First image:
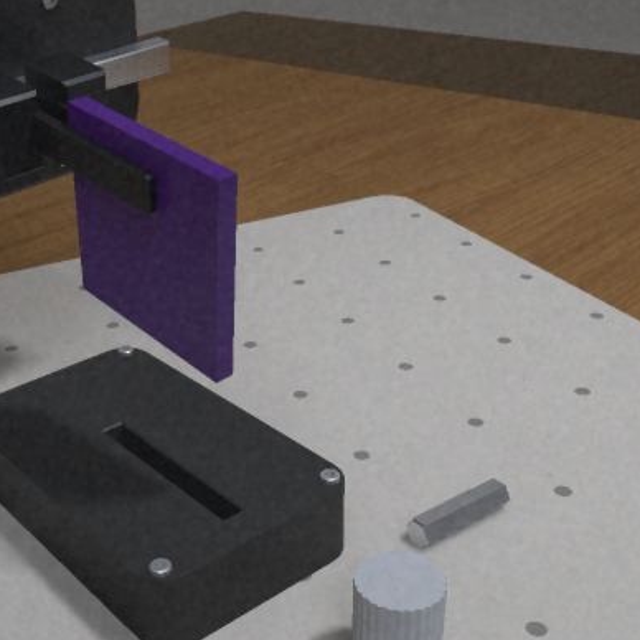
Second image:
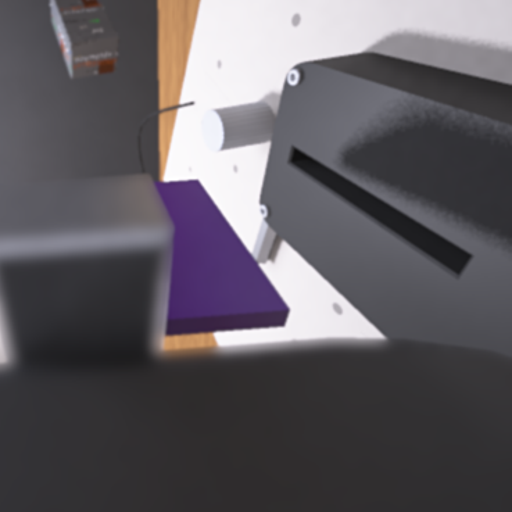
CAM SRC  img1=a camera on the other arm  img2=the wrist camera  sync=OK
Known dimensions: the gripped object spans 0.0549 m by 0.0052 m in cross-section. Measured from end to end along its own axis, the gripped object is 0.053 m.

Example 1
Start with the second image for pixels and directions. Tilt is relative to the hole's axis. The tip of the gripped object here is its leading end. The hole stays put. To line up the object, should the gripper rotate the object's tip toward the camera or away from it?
Rotate the tip 4° away from the camera.

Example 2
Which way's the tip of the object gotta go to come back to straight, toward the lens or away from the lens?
Away

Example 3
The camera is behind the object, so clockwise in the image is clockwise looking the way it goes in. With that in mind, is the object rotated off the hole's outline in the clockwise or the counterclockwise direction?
It's rotated off in the counterclockwise direction.

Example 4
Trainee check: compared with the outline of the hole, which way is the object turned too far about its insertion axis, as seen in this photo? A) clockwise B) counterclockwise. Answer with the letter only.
B

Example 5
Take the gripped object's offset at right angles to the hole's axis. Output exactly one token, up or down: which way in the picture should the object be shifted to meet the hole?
up

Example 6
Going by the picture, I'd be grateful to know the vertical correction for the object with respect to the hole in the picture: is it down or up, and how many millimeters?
Up, 3 mm

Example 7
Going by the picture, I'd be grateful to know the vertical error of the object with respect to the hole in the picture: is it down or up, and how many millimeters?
Down, 3 mm

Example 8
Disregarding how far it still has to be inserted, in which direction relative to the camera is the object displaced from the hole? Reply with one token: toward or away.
toward

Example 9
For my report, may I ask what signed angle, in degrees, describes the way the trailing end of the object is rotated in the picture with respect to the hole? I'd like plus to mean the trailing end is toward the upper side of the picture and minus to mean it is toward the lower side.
+7°

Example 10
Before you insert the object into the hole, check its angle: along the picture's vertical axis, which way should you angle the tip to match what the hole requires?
Up
